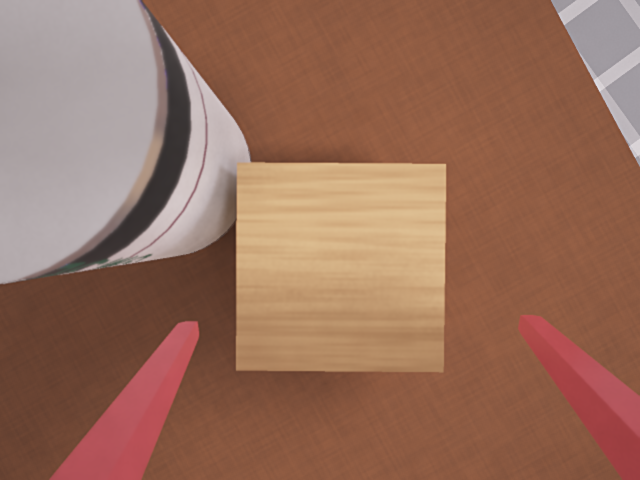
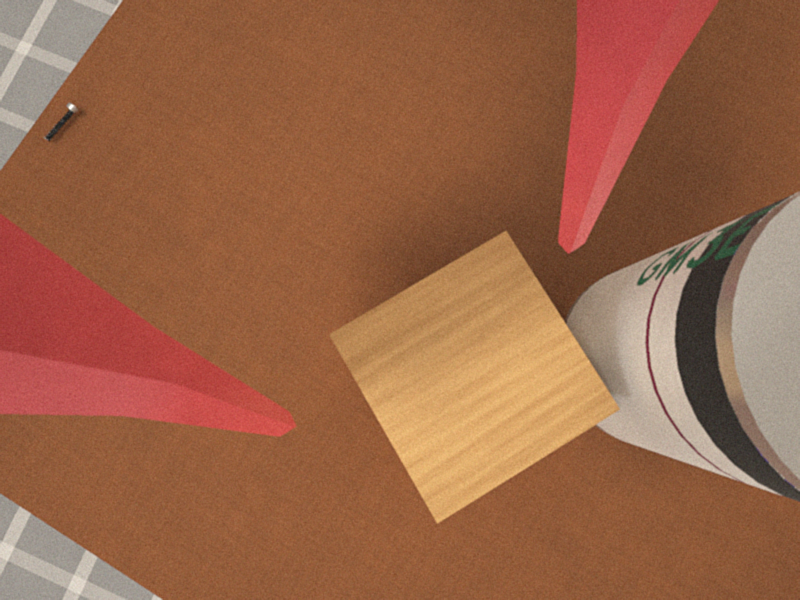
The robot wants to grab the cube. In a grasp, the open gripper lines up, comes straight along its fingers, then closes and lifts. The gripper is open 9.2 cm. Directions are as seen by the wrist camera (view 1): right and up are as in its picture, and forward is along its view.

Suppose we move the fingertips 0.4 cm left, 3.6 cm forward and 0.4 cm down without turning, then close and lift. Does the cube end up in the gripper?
Yes

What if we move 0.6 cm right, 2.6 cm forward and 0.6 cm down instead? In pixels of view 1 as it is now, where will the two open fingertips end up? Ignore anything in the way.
(238, 329) and (503, 324)

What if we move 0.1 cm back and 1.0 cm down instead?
(196, 363) and (521, 357)

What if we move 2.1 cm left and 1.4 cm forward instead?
(146, 319) and (434, 313)

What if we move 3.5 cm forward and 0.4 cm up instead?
(224, 299) and (475, 294)

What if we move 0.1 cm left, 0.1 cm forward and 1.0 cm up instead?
(197, 292) and (514, 286)

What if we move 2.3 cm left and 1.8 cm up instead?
(118, 264) and (438, 257)

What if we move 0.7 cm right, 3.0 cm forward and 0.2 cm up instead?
(242, 305) and (501, 300)
